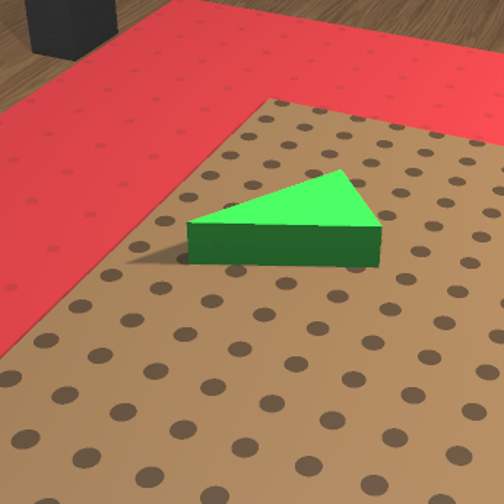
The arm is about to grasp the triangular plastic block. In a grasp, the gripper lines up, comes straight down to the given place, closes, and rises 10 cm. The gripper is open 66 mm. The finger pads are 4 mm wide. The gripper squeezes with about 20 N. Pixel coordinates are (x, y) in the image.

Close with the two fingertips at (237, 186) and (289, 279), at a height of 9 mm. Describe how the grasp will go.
It's held firmly, and lifts cleanly.
